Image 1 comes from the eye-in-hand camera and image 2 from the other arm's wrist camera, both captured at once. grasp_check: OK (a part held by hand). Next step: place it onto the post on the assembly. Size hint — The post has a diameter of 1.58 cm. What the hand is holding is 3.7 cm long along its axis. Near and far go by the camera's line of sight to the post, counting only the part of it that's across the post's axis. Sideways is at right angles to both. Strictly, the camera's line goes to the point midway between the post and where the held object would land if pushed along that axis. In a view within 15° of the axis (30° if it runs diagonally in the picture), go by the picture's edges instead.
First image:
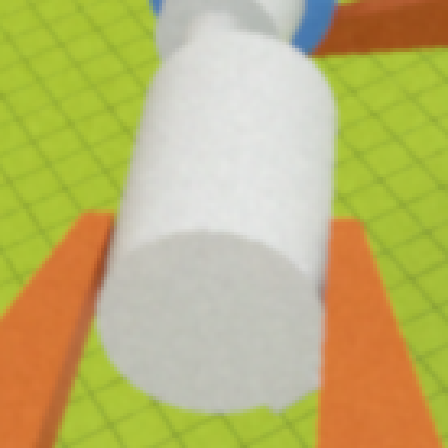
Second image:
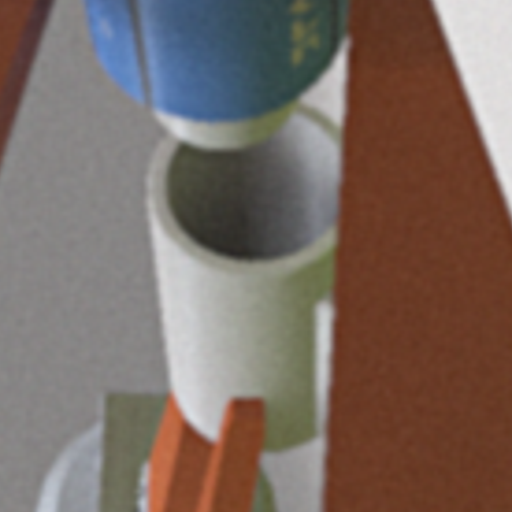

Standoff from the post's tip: 3.5 mm
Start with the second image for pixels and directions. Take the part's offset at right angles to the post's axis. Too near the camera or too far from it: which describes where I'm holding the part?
Too near the camera.
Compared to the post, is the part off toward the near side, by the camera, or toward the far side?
Toward the near side, 4.9 mm.
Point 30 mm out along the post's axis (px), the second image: (240, 247)
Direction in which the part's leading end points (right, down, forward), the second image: [0.00, -0.64, -0.76]
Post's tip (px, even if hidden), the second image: (229, 120)
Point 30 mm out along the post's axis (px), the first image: (137, 228)
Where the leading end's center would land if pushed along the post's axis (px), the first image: (246, 101)
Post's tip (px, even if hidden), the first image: (202, 77)
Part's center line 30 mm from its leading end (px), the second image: (262, 332)
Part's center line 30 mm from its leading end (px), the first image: (217, 277)
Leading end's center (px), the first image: (240, 116)
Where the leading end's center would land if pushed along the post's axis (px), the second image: (254, 165)
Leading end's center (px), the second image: (255, 181)
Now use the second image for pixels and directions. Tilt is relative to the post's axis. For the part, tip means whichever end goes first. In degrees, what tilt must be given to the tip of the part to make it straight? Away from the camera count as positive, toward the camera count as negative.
-6.7°
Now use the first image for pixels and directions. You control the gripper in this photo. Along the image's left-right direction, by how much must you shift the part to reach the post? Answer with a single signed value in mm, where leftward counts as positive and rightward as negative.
+5.3 mm
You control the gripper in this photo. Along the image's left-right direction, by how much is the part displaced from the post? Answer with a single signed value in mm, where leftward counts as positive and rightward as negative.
-5.3 mm
